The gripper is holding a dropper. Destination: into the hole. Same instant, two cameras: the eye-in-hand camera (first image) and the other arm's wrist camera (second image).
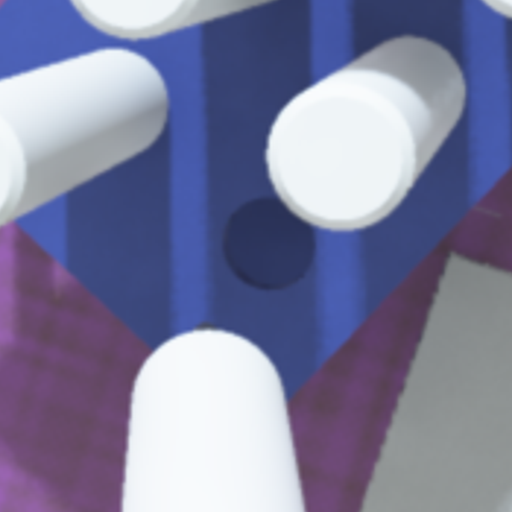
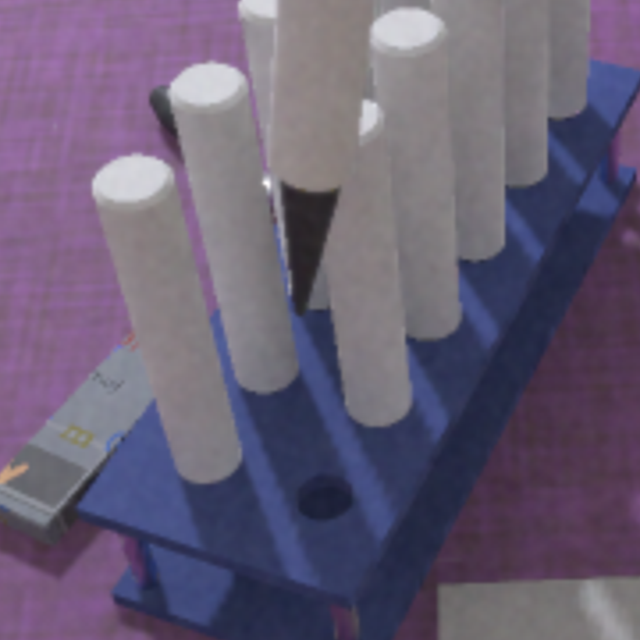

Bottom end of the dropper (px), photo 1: (205, 331)
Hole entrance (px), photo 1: (268, 243)
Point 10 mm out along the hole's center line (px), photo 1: (254, 257)
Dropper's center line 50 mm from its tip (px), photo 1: (211, 482)
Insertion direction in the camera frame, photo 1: [0.19, -0.14, 0.97]
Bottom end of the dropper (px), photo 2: (299, 311)
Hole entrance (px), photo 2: (324, 497)
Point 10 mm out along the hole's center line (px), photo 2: (318, 461)
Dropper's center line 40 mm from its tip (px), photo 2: (318, 85)
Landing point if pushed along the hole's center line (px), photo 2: (332, 500)
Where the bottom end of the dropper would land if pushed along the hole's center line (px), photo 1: (278, 254)
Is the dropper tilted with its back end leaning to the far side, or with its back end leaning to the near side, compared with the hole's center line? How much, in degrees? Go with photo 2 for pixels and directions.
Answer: 0°
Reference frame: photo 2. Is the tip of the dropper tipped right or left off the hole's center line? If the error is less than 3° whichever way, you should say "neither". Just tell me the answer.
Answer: Left
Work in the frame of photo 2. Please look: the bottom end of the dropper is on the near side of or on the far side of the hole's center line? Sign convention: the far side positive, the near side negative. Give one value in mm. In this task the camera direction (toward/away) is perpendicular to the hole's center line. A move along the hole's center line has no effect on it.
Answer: -1.0
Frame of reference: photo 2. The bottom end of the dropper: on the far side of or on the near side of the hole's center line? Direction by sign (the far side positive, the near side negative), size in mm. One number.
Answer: -1.0
